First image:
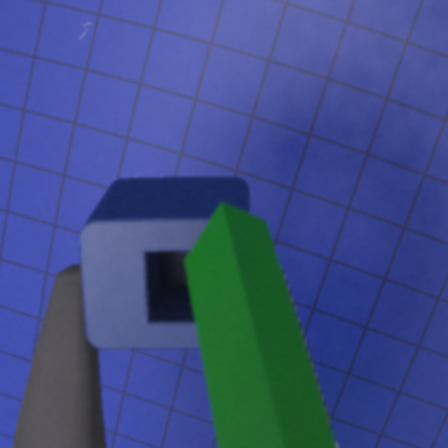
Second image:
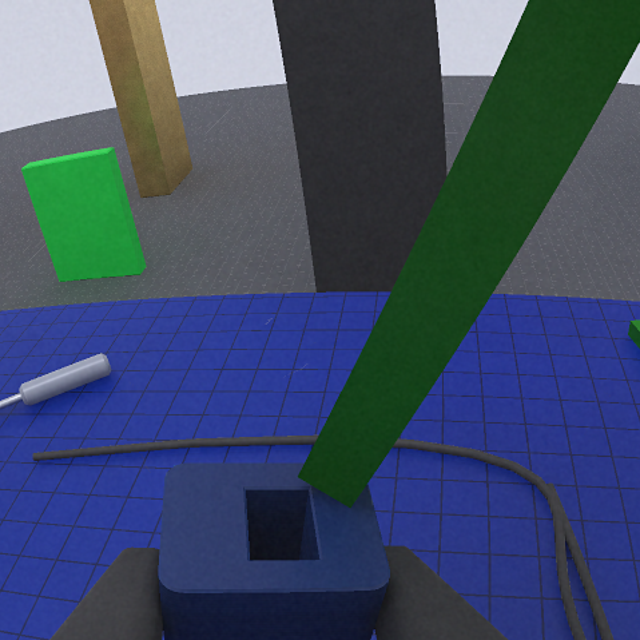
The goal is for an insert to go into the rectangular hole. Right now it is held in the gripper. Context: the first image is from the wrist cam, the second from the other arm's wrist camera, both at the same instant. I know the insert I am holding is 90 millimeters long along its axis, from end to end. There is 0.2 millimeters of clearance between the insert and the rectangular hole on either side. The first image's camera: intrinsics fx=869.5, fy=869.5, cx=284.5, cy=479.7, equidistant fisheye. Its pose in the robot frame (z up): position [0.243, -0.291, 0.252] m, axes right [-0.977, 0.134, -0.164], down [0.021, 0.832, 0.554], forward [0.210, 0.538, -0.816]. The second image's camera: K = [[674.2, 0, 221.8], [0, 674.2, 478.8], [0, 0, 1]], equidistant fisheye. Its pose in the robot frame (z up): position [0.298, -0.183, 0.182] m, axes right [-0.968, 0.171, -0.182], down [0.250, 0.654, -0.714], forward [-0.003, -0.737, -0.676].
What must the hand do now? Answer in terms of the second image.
Swing the insert's tail end 12° to the left and 15° further from the camera, pivoting on its leading end. Turn it 29° anticlockwise, as seen from its tail end. Move the insert 7.0 mm to the left and 11.1 mm nearer to the camera. Then push it straight in.
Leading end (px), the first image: [224, 239]
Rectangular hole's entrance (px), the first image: [172, 287]
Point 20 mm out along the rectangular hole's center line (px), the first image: [161, 333]
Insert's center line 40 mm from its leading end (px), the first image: [265, 407]
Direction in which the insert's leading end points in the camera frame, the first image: [-0.19, -0.75, 0.63]
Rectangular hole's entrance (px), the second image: [281, 521]
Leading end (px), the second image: [341, 462]
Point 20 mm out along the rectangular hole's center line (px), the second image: [293, 395]
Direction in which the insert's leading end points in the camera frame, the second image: [-0.18, 0.51, 0.84]
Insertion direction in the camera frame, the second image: [-0.01, 0.75, 0.66]
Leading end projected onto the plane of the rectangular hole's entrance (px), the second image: [339, 474]
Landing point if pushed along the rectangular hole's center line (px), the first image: [224, 235]

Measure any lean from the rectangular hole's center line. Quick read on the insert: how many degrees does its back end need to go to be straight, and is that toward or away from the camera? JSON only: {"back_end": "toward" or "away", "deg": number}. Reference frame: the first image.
{"back_end": "toward", "deg": 15}
